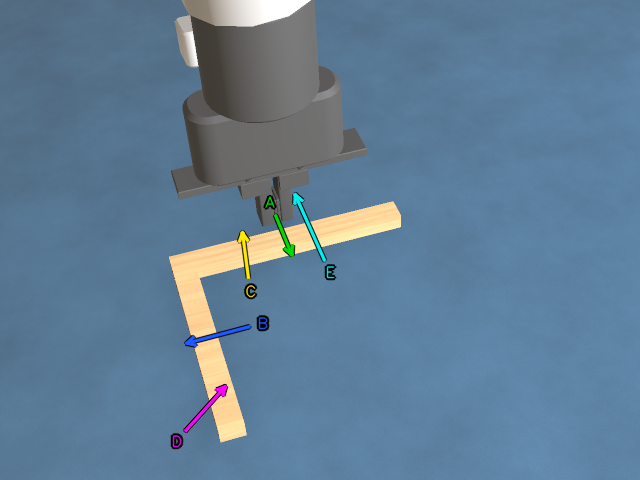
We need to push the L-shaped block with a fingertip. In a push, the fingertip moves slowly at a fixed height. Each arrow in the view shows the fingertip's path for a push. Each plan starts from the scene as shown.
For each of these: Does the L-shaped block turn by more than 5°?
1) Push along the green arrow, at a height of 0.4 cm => Yes
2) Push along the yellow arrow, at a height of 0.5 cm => No
